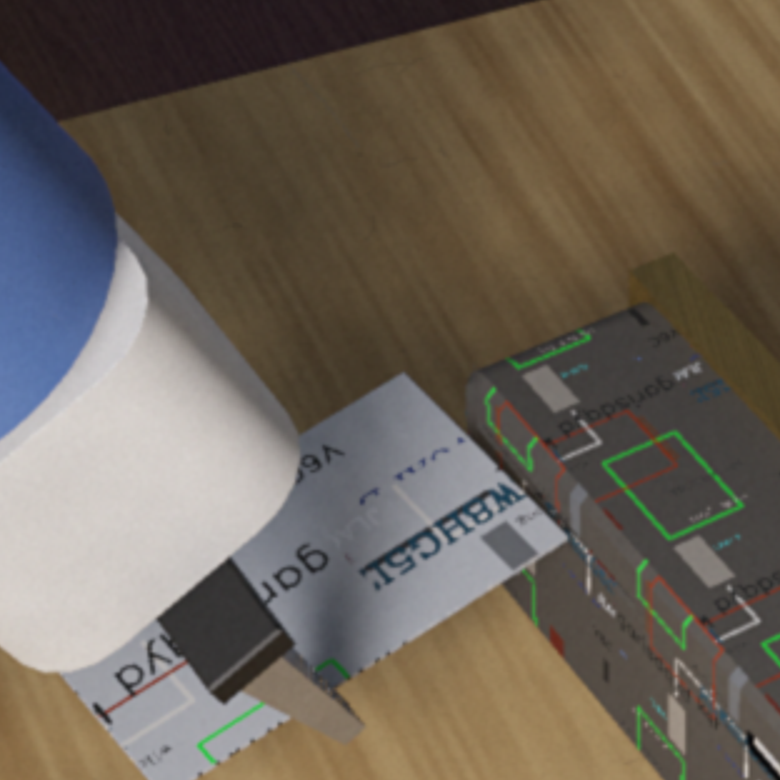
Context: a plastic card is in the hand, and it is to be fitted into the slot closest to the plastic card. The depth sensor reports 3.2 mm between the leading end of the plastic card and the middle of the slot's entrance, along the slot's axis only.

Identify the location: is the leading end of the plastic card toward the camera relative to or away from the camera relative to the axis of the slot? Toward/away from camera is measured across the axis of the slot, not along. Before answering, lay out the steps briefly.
Tip at (484, 453), slot at (553, 512)
Gap along the axis ≈ 3.2 mm
Pushed straight in, it lands at (499, 447)
Its miss has a component of 23.5 px away from the camera
Scale that way ≈ 1.88 px/mm
Offset = 23.5 / 1.88 = 12.5 mm
Final answer: Away
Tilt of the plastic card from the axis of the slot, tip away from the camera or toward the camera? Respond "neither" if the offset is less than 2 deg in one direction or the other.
Toward
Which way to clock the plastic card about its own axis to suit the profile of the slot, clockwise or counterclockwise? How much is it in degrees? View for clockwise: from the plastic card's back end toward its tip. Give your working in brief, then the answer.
Across its tip, its midline runs from (408, 377) to (564, 532)
Matched to the slot, that would run from (409, 378) to (563, 532)
So it's rolled about 1° clockwise
Final answer: Counterclockwise, 1 deg
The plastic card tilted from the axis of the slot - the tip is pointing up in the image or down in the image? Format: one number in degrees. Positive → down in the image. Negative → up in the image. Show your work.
Tip at (484, 453)
50 mm back along its center line: (257, 595)
If it were straight, that would be at (242, 556)
The difference has a component of 41.4 px down in the image
At about 5.53 px/mm, that's 41.4 / 5.53 = 7.5 mm
Its back end leans asin(7.5 / 50) = 9° that way, so its tip points up in the image
Final answer: -9
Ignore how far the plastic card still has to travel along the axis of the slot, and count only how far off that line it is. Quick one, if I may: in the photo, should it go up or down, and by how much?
Down, 15.1 mm
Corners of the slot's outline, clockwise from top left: (481, 426), (628, 597), (628, 602), (482, 431)
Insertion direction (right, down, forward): [0.81, -0.36, 0.47]
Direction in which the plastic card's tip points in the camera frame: [0.76, -0.50, 0.41]
